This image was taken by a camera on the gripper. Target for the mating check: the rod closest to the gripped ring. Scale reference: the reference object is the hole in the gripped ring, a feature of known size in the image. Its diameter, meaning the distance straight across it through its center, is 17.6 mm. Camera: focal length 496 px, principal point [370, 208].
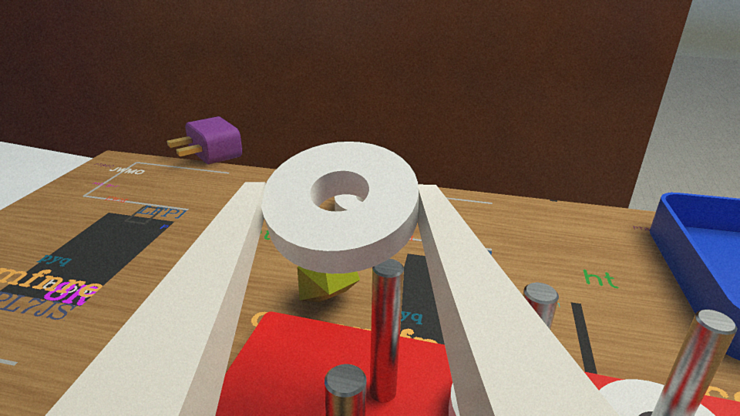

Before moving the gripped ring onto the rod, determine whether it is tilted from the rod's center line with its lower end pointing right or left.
Right

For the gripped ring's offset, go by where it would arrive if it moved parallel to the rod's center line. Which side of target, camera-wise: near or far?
Near.

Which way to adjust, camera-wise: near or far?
Far.

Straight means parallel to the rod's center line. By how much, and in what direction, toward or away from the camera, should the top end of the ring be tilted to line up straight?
16° away from the camera

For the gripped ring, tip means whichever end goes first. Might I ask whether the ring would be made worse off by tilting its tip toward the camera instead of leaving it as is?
No
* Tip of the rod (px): [388, 266]
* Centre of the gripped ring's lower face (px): [343, 214]
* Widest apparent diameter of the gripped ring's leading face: 150 px
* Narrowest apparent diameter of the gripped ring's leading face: 107 px
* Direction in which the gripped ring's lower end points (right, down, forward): [0.07, 0.70, 0.71]
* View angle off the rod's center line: 54°
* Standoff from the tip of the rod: 20.4 mm
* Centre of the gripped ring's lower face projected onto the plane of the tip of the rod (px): [343, 267]
